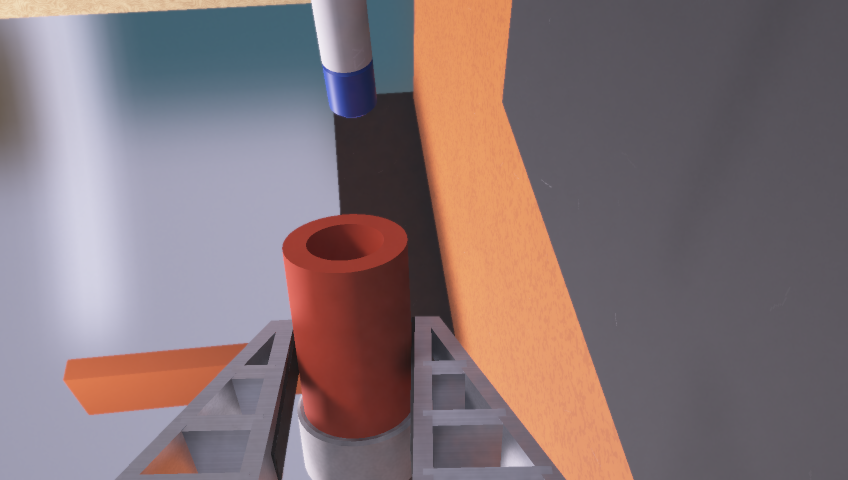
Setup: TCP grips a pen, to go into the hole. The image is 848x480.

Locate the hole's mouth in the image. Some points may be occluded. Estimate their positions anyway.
(345, 241)

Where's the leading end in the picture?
(353, 105)

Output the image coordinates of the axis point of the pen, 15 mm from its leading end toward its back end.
(345, 46)

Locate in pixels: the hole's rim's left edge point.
(306, 244)

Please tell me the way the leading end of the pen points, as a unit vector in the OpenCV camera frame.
[0.04, 0.66, 0.75]

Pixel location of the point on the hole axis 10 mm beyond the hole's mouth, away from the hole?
(340, 194)

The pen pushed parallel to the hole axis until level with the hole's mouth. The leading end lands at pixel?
(359, 177)

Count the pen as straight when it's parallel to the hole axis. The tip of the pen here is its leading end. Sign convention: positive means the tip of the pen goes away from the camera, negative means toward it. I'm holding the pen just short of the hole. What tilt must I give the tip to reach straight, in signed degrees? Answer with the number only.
-21

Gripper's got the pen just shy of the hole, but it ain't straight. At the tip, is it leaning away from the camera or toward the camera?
Away

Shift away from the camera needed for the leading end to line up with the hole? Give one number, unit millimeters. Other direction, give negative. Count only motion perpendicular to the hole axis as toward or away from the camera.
-30.8

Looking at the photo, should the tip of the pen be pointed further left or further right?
It should be pointed further left.

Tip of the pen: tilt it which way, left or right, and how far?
3° to the left

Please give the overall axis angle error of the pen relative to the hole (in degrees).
21
